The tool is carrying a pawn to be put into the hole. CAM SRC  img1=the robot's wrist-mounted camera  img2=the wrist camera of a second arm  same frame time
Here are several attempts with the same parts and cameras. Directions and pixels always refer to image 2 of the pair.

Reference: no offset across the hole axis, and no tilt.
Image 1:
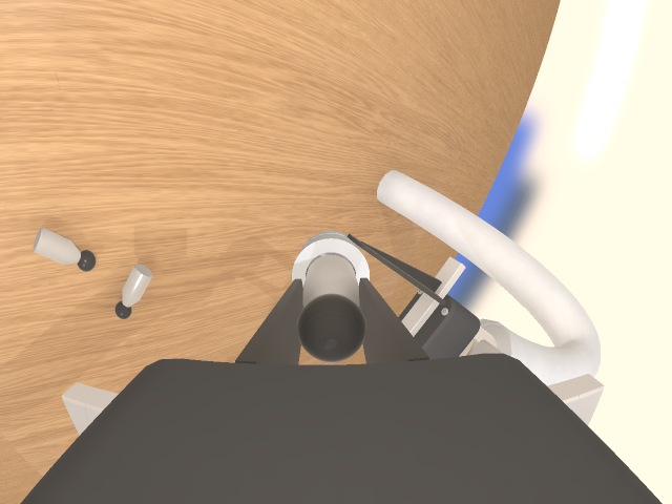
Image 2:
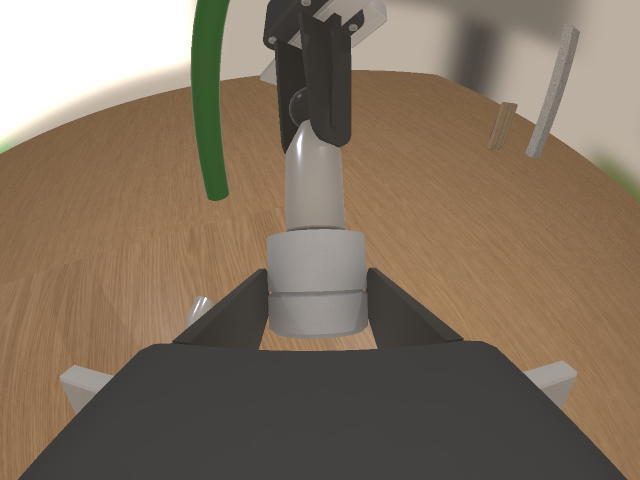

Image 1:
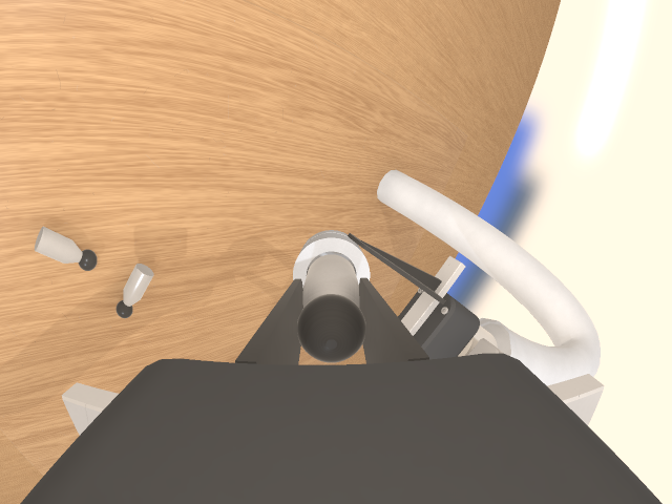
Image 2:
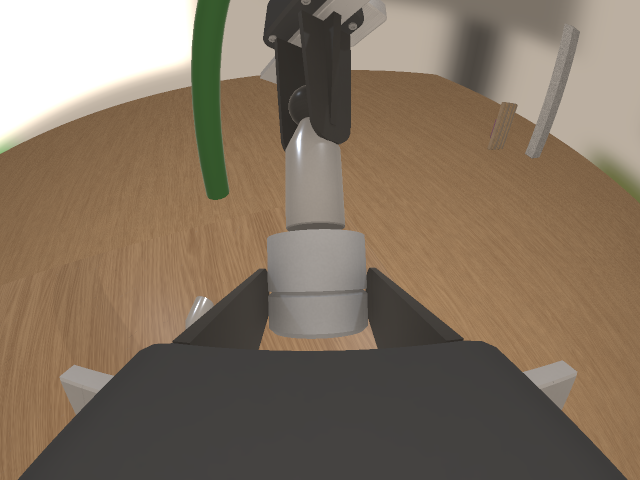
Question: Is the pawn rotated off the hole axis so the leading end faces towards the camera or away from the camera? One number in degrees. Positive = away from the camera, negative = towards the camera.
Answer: 0

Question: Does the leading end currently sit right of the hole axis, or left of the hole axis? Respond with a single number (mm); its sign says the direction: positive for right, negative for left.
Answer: 0.0

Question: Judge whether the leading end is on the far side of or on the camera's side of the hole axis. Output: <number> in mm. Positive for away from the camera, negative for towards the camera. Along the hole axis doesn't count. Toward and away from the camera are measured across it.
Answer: 0.1
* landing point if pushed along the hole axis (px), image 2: (315, 238)
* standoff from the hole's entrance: 3.9 mm

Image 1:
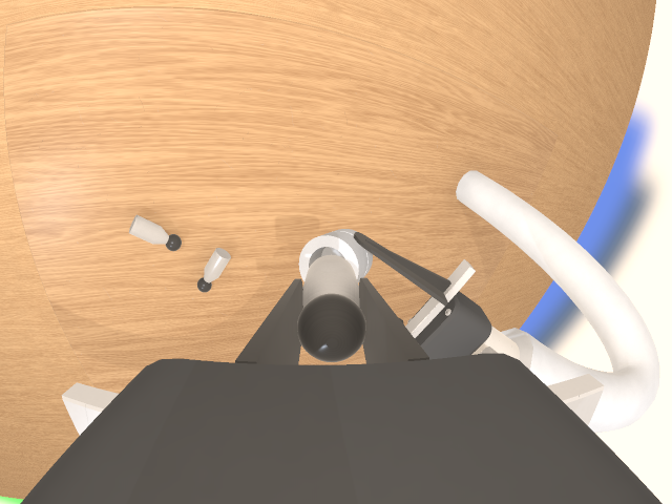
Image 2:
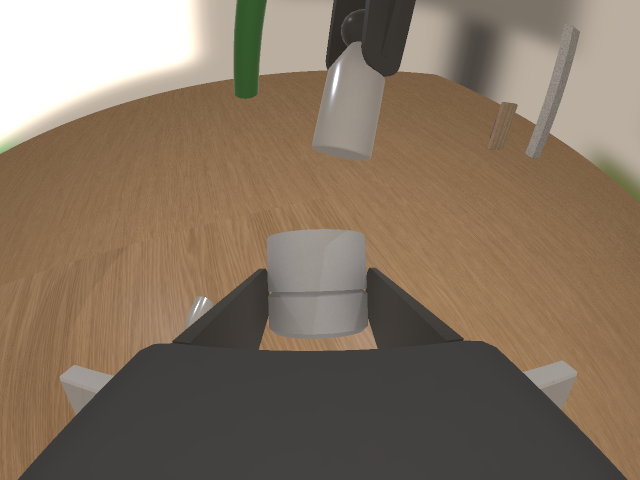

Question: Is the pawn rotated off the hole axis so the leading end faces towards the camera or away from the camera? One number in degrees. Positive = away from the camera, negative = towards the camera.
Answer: 16

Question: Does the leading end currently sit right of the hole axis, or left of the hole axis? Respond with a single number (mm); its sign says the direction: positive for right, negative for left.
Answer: 11.5

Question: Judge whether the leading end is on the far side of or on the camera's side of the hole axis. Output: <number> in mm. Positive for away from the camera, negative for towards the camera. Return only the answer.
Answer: -9.4
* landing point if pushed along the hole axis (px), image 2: (345, 233)
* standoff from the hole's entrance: 32.3 mm

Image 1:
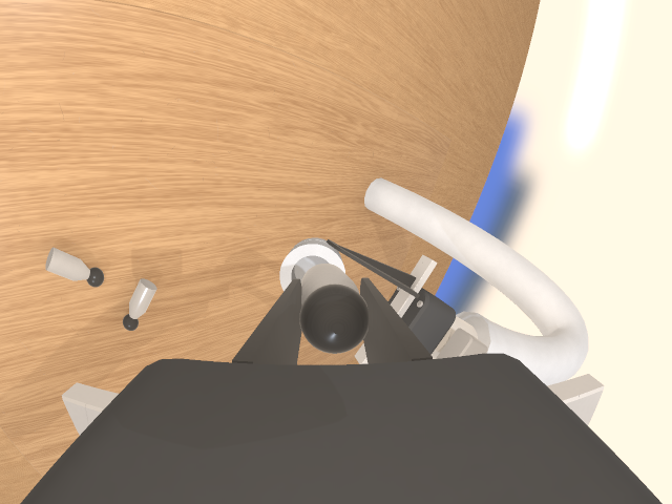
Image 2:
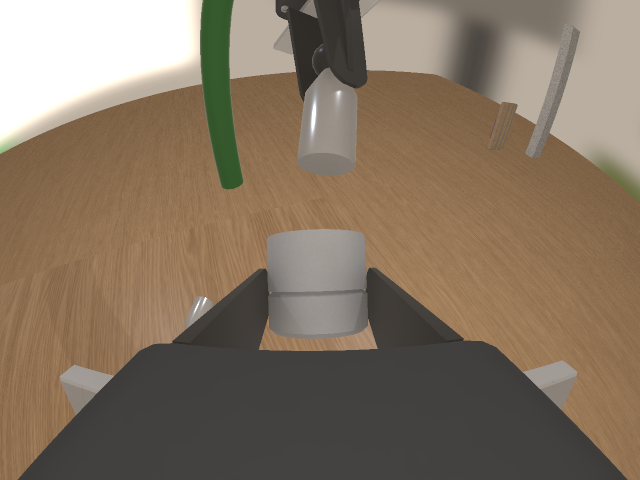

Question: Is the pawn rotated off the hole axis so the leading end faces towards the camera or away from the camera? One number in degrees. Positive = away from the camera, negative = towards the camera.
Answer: -1

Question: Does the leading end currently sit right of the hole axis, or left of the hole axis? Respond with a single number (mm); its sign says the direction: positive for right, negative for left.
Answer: 5.2

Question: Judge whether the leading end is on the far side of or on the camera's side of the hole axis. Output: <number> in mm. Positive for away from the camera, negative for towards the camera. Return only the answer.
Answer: -5.3
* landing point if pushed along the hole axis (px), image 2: (328, 235)
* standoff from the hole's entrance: 29.3 mm

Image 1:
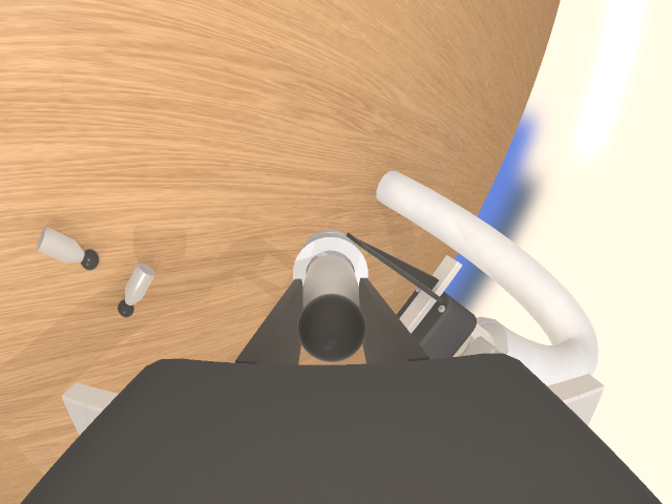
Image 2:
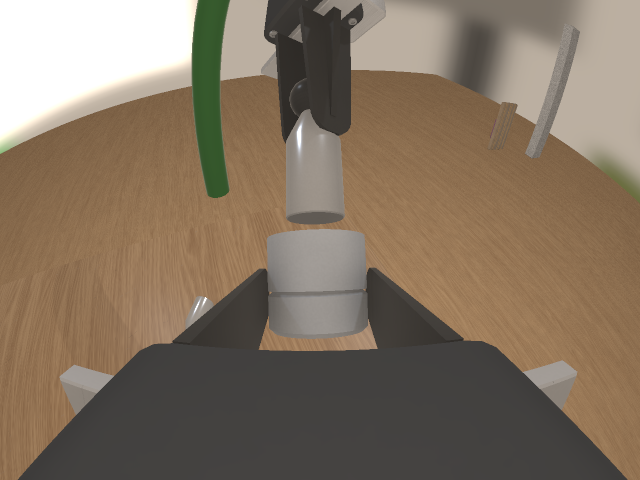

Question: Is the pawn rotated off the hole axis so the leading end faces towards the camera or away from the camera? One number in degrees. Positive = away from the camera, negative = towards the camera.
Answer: 0

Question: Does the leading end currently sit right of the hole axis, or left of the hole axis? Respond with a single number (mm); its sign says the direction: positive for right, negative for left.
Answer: 0.1

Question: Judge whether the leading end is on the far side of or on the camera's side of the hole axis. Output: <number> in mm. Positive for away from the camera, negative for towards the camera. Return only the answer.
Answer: 0.0
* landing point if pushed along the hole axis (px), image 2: (316, 238)
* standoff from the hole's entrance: 8.1 mm

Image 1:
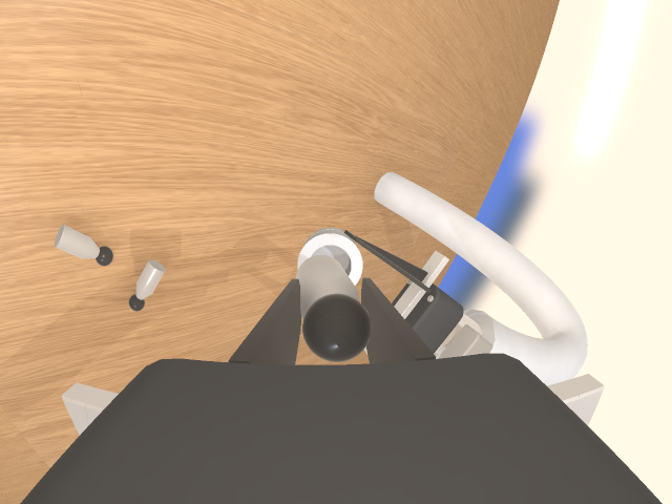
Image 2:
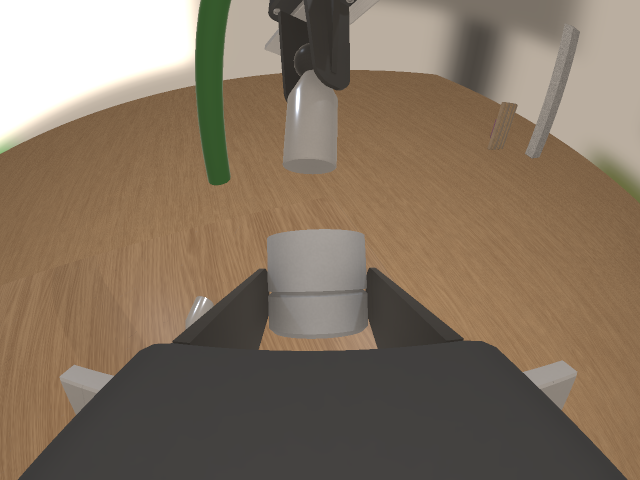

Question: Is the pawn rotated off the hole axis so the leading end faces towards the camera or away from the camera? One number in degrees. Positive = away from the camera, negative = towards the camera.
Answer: 5

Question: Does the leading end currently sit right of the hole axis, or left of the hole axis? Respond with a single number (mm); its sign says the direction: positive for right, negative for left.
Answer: -1.8

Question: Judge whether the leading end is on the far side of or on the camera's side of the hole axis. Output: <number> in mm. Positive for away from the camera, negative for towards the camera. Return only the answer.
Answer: 4.6
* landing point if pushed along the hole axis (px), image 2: (311, 240)
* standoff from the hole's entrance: 32.9 mm
